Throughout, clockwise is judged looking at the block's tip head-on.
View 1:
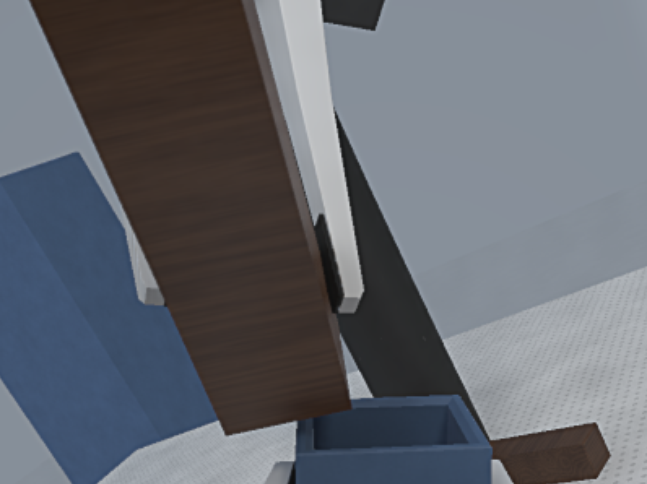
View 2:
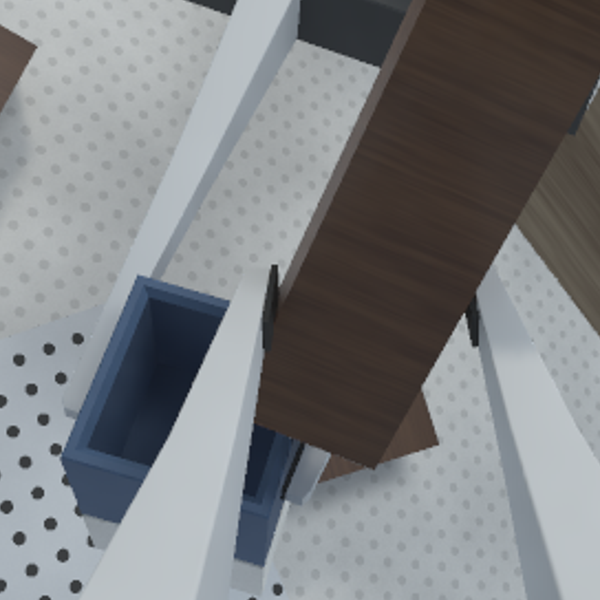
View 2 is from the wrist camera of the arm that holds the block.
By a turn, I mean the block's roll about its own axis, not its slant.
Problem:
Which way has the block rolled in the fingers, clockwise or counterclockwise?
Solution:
counterclockwise
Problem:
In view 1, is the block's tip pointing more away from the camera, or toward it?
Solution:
away
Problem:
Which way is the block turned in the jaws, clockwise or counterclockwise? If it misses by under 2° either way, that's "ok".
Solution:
counterclockwise
